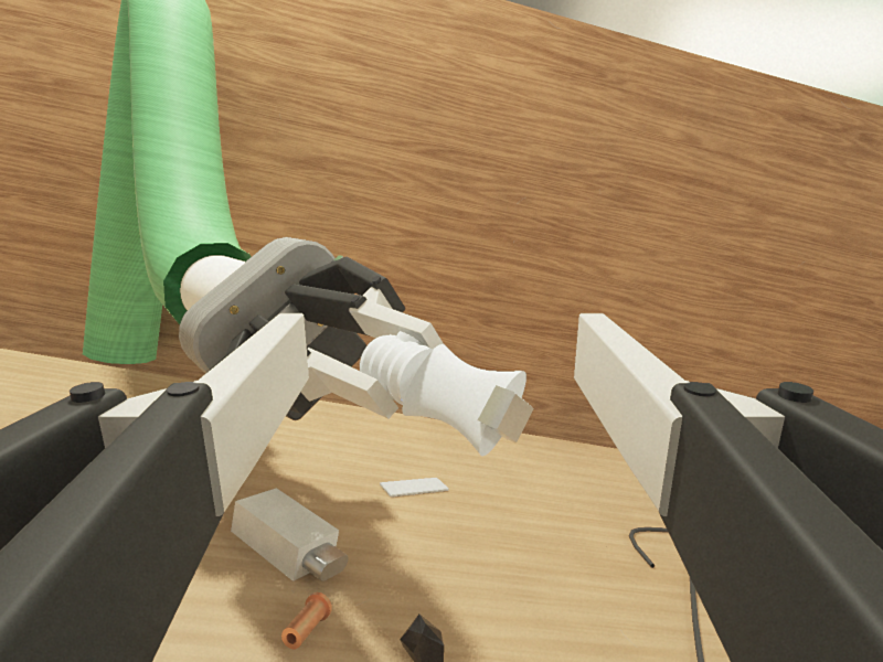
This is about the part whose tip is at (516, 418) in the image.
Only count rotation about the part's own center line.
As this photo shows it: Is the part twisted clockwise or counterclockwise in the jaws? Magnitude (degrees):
17 deg counterclockwise
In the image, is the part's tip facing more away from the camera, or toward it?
Toward
